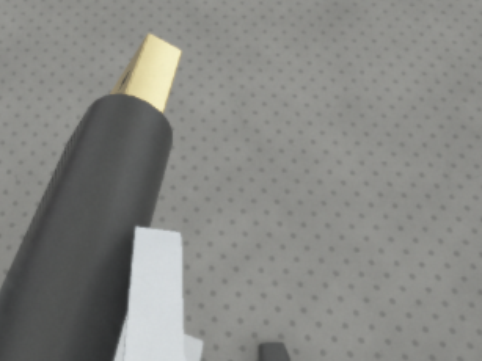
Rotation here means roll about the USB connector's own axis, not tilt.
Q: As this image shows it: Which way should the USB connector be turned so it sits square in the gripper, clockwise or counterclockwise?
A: counterclockwise
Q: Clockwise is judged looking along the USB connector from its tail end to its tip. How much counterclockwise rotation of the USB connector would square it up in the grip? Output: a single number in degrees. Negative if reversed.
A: 22.2
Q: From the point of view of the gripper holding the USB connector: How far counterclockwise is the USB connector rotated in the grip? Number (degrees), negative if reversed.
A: -22.2
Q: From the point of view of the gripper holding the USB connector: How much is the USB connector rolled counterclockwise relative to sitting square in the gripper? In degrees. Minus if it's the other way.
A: -22.2
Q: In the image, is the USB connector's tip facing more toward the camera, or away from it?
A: away
